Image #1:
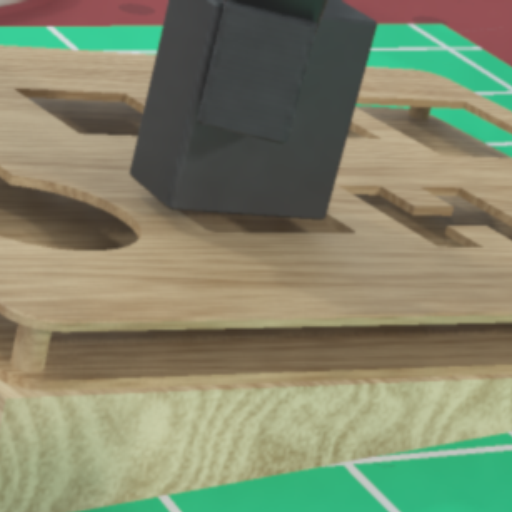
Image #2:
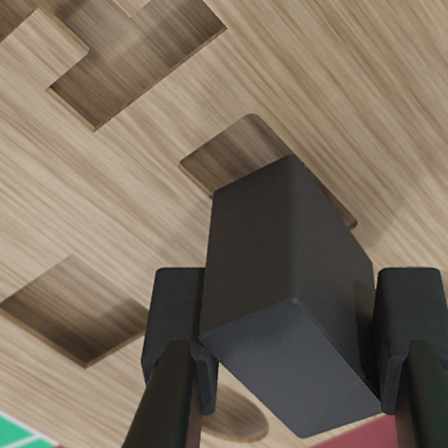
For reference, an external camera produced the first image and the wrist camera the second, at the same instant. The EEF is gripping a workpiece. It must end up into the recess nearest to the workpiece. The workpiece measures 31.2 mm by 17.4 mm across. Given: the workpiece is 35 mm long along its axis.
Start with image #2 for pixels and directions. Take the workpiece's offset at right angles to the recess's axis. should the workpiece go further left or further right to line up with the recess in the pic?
further left

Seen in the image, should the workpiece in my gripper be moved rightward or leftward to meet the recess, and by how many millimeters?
Leftward, 4.7 mm

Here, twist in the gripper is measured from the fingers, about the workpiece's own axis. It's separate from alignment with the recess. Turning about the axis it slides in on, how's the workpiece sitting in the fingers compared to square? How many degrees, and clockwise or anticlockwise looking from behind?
31 degrees anticlockwise

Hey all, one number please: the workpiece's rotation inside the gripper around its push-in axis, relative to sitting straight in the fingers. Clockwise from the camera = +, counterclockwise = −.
-31°

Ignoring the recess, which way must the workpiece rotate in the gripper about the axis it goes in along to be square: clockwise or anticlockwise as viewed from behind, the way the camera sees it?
clockwise

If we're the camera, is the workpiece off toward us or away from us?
away from us

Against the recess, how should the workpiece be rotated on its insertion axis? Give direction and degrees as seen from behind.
Anticlockwise 7°

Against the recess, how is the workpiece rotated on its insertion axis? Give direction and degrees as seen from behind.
Clockwise 7°
